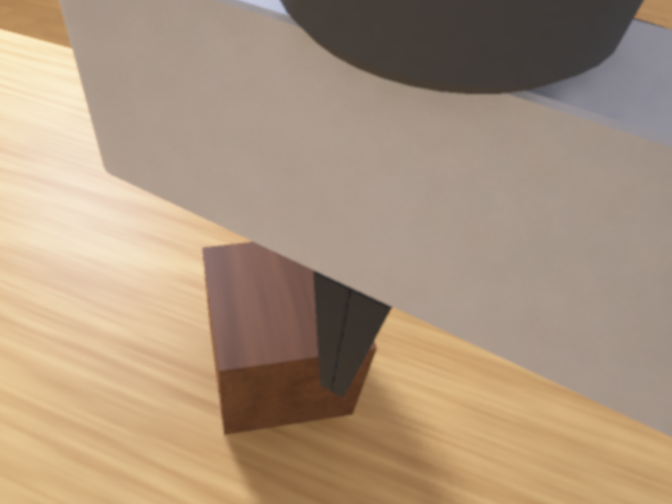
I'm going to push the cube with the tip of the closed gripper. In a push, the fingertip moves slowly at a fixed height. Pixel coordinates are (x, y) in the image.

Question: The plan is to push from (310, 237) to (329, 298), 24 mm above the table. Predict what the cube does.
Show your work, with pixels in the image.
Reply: In the image, it goes mostly down.
The center of mass is at (280, 334). Projected to the push's height, it's at (279, 339).
The push's line passes right of the center of mass.
Pushing down, right of the center of mass, turns it clockwise.
Answer: It slides, and turns clockwise by about 20° (seen from above).
